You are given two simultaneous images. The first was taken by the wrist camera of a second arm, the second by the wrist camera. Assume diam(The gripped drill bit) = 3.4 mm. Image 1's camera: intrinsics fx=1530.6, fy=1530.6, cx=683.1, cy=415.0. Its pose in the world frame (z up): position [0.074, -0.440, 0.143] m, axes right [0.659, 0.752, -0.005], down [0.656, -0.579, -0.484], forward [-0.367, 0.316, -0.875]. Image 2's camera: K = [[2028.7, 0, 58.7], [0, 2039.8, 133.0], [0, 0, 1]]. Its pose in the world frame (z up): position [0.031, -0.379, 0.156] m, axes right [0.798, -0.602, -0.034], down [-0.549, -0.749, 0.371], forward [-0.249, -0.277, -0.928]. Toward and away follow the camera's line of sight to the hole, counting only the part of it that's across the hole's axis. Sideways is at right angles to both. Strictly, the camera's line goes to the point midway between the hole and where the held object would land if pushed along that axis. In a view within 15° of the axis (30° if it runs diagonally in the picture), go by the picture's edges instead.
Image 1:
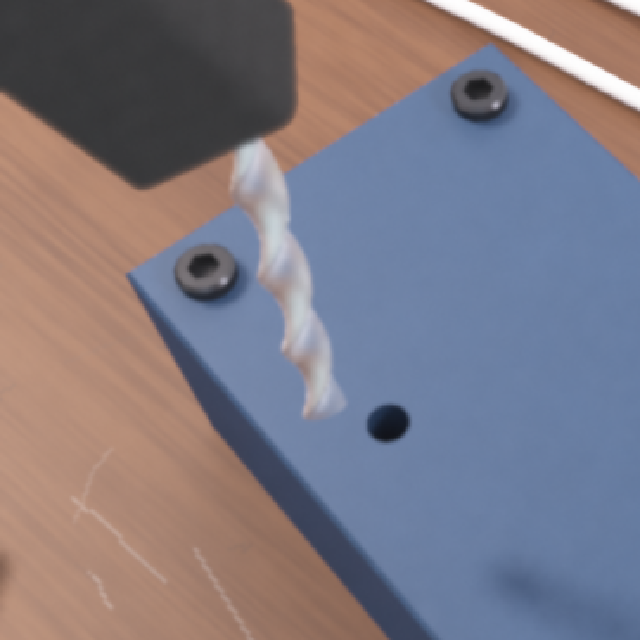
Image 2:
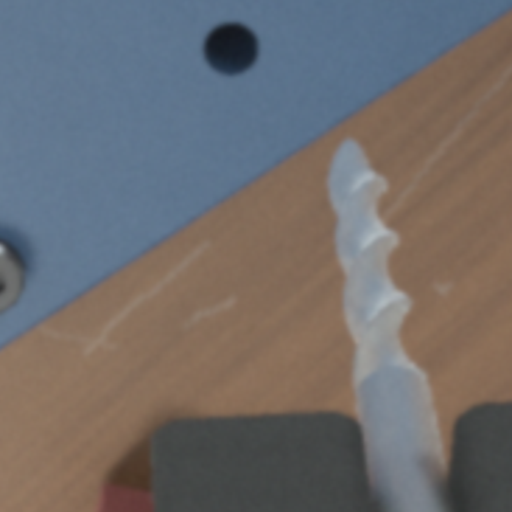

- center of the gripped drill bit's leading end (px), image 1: [324, 409]
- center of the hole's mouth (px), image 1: [388, 423]
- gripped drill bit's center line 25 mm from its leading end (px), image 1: [258, 190]
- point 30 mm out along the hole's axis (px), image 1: [311, 211]
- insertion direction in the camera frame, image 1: [0.01, 0.48, 0.87]
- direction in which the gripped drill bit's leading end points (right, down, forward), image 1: [-0.04, 0.53, 0.85]
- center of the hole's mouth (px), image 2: [231, 48]
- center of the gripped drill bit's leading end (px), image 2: [355, 165]
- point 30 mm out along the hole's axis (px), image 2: [257, 240]
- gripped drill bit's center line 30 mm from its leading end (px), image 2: [392, 390]
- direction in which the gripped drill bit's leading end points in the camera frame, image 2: [0.08, -0.33, 0.94]
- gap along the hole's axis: 14.8 mm
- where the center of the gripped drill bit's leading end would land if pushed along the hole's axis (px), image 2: [332, 78]
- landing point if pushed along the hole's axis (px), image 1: [362, 496]

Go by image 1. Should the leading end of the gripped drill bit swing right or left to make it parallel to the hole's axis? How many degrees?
right, 3 degrees

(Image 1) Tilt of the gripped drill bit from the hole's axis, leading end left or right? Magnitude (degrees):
left, 3 degrees

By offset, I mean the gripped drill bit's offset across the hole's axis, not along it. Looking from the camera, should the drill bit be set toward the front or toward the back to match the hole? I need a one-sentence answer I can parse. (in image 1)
It should be set toward the back.

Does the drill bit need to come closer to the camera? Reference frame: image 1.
No.

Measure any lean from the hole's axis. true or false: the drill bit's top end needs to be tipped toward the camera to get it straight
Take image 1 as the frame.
true

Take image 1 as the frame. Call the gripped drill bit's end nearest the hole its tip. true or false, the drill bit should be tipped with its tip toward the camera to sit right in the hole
false

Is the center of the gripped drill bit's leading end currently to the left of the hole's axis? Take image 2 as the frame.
no

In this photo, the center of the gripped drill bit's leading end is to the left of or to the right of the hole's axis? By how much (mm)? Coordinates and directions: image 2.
right, 6.1 mm
